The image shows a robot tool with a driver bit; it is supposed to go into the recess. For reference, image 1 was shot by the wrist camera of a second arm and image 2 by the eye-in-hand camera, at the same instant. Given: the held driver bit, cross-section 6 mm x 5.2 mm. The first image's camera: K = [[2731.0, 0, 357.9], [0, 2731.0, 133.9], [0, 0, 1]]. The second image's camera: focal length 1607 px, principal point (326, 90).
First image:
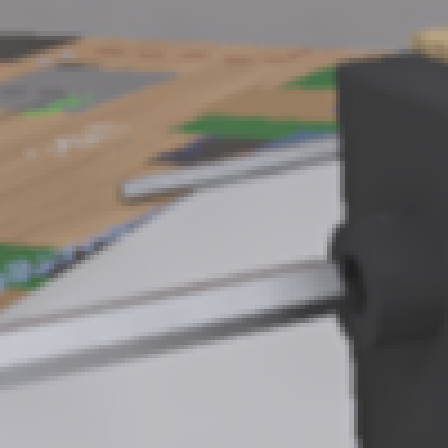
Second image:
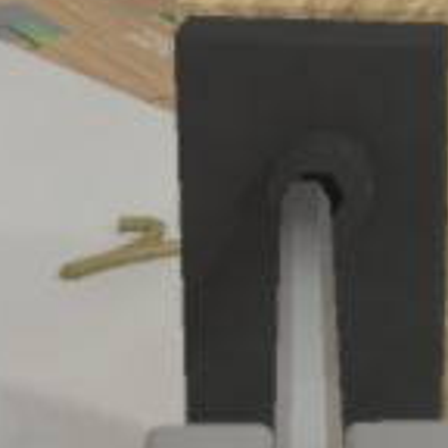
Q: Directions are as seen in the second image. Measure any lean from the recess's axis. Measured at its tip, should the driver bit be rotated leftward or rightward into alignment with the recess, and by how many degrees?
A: Rightward, 7.7°

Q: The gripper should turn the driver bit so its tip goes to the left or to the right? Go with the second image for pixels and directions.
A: So the tip goes to the right.

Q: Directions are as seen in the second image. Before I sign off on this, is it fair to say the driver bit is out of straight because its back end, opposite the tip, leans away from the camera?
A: No

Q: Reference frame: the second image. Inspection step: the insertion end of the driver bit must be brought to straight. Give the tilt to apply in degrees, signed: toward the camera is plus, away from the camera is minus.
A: 3.0°

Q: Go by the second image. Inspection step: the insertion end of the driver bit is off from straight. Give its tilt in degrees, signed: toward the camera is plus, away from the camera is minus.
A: -3.0°

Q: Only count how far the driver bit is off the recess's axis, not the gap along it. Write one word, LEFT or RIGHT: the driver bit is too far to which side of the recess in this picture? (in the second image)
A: LEFT

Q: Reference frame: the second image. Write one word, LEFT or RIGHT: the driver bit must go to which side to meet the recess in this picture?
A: RIGHT

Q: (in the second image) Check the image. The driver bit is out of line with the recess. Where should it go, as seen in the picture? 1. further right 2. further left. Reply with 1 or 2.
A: 1
